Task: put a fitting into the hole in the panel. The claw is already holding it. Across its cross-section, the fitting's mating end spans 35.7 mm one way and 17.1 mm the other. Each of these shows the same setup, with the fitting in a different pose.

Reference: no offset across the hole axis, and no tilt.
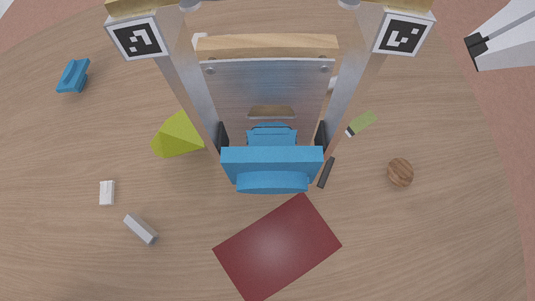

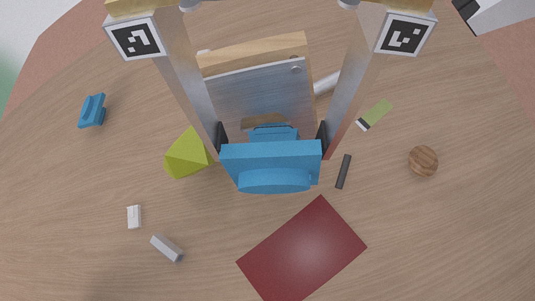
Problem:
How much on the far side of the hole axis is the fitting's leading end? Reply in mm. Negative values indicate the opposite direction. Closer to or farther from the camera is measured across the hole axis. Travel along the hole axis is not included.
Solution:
3.0
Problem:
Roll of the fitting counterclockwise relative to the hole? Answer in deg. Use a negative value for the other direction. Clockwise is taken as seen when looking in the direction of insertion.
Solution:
-6
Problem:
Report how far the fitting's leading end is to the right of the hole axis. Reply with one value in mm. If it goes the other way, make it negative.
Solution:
7.5
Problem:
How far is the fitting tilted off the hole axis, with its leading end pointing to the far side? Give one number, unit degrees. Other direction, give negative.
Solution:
5
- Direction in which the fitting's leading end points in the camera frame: [0.02, -0.88, 0.48]

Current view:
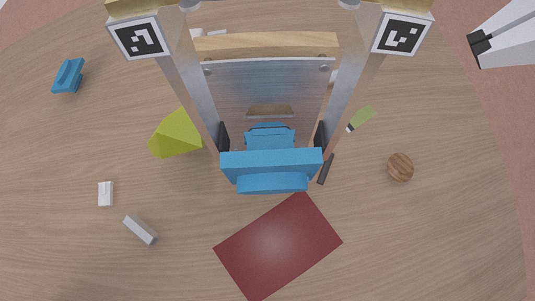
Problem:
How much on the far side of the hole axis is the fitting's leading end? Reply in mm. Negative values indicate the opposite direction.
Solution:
1.9
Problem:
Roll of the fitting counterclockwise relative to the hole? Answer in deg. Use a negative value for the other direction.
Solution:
0
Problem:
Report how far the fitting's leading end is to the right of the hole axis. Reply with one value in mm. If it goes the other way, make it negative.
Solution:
-0.9
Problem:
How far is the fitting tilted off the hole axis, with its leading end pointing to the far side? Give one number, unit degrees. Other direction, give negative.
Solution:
-2
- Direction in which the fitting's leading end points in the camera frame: [-0.05, -0.94, 0.32]

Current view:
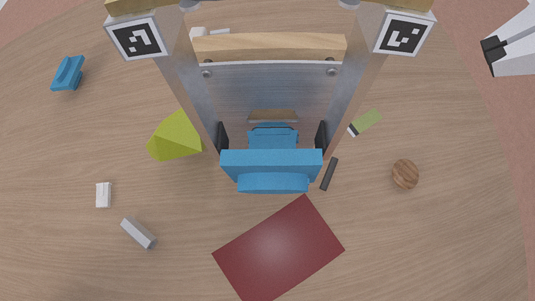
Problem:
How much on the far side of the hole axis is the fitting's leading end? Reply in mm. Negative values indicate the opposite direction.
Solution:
8.2
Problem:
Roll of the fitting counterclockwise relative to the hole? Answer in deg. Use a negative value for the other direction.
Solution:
3
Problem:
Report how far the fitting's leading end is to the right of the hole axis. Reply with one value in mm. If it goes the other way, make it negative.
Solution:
-0.1
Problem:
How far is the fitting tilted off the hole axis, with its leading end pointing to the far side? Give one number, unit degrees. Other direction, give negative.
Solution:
-1
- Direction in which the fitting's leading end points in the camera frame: [0.02, -0.94, 0.33]

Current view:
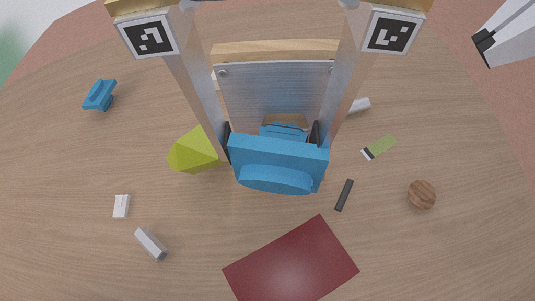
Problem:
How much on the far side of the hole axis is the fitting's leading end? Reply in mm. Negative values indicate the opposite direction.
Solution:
0.1
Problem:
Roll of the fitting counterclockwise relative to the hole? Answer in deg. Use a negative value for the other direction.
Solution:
-5
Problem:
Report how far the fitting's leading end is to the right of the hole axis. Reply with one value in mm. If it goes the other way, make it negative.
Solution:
0.0
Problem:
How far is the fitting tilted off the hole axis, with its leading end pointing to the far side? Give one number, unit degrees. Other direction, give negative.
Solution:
0
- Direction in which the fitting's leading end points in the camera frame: [0.18, -0.84, 0.51]

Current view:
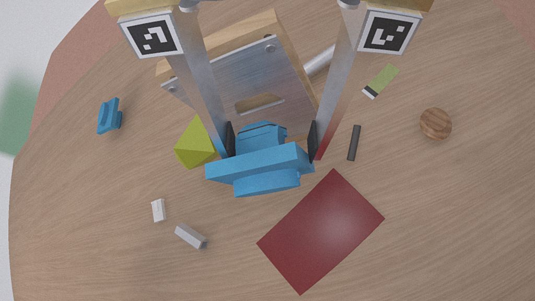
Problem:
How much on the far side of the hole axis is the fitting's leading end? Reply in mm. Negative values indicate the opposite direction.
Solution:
3.3
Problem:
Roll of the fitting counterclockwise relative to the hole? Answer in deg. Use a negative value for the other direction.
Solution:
0
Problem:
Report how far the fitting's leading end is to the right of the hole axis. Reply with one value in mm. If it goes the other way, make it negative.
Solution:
-1.0
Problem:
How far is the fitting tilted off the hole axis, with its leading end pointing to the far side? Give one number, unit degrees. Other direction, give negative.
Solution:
-3
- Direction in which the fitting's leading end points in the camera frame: [-0.13, -0.95, 0.30]

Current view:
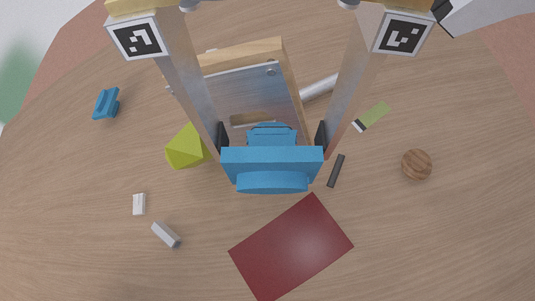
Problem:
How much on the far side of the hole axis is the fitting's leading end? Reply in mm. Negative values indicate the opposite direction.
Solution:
-10.7
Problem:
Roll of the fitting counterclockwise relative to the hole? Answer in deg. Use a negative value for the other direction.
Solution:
-15
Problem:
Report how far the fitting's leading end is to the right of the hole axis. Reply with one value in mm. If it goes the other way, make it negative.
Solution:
15.8
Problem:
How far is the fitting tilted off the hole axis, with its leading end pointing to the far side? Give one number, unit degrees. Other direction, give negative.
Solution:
-1
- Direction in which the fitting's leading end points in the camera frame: [0.00, -0.92, 0.39]

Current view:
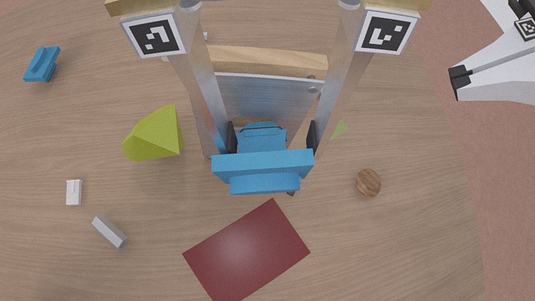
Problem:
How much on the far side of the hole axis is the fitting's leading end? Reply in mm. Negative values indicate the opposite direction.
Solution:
-4.6
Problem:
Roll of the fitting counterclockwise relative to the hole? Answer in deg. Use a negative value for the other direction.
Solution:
9
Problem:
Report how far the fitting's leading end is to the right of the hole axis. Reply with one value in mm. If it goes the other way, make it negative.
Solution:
6.5
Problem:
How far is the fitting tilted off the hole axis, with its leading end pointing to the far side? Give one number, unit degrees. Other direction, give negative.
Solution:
-5
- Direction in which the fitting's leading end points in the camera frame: [-0.06, -0.96, 0.28]
